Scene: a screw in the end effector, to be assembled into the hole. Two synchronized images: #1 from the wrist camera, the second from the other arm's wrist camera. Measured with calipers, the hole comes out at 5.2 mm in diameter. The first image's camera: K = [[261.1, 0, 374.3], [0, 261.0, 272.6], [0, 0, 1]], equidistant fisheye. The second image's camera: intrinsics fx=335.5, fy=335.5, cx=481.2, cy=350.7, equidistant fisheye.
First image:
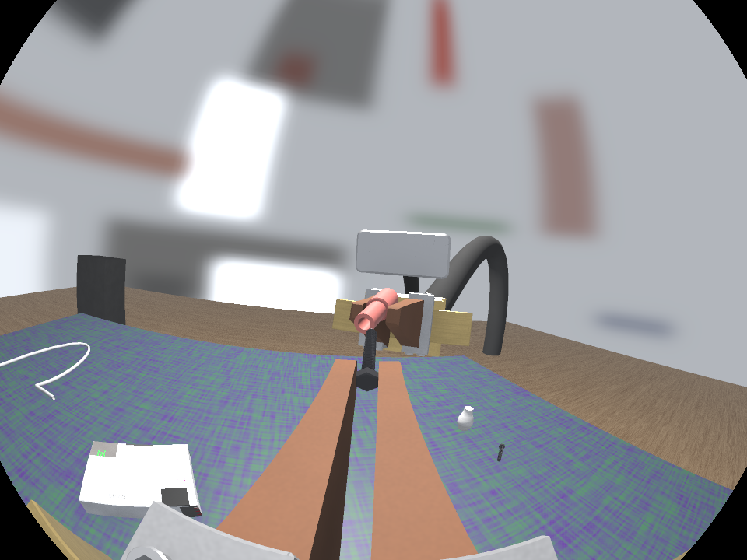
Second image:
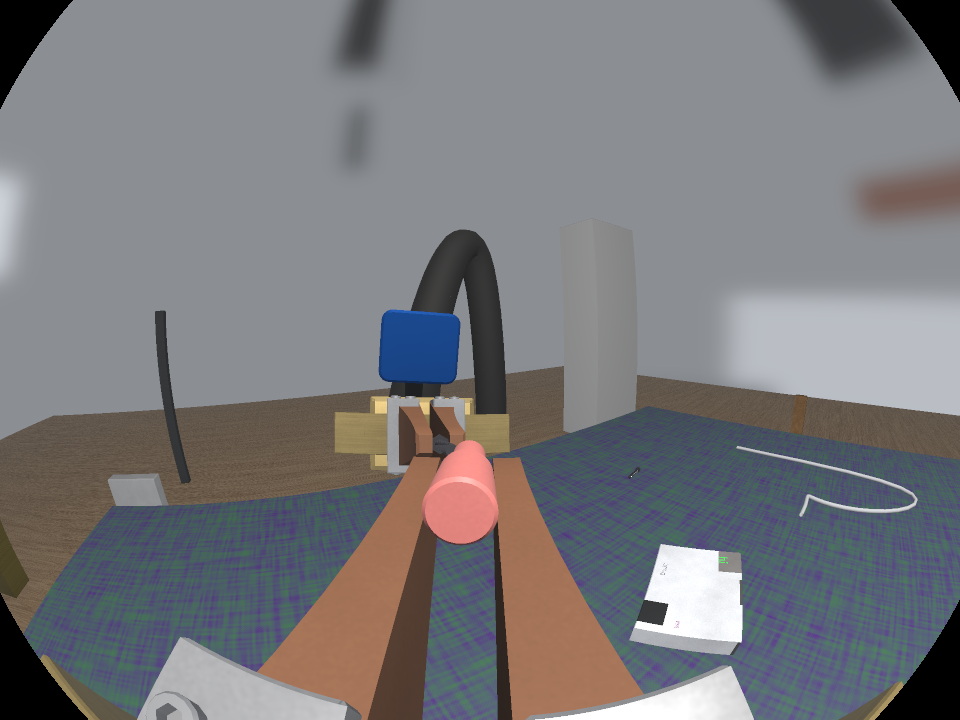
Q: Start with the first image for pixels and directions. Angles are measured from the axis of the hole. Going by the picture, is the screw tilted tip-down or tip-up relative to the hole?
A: tip-up
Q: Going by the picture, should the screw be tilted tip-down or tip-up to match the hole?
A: tip-down
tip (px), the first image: (371, 333)
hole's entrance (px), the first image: (364, 323)
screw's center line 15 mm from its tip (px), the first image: (369, 356)
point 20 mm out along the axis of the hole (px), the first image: (344, 344)
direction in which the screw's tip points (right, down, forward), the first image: [0.03, -0.28, 0.96]
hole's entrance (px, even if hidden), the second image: (469, 455)
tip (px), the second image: (451, 450)
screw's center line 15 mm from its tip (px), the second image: (444, 446)
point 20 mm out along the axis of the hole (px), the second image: (471, 442)
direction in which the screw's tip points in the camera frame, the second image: [0.25, -0.20, -0.95]
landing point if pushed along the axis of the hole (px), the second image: (449, 456)
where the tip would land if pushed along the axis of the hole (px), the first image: (377, 326)
